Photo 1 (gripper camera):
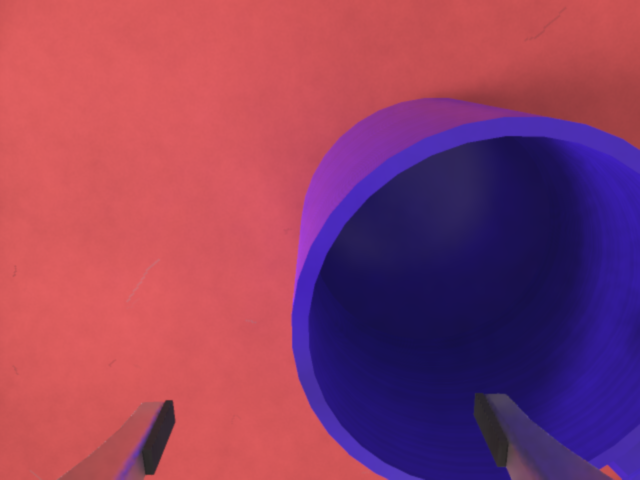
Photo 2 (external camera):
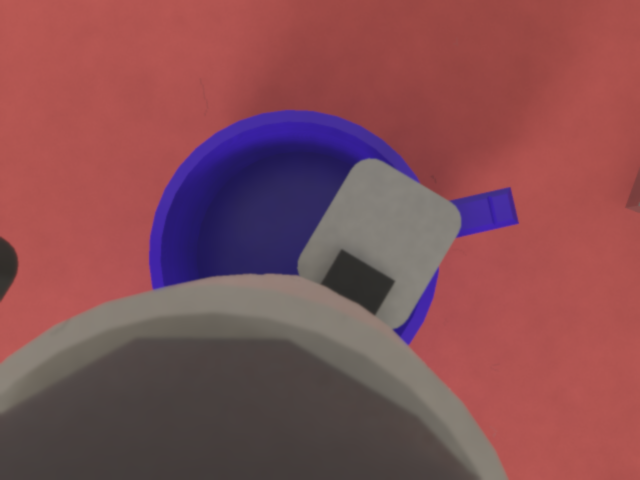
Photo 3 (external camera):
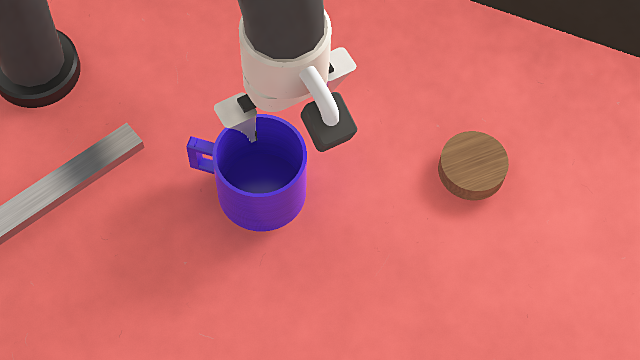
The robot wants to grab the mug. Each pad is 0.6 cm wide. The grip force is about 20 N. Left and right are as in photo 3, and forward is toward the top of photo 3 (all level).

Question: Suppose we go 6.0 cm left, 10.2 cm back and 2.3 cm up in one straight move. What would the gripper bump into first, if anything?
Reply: Nothing
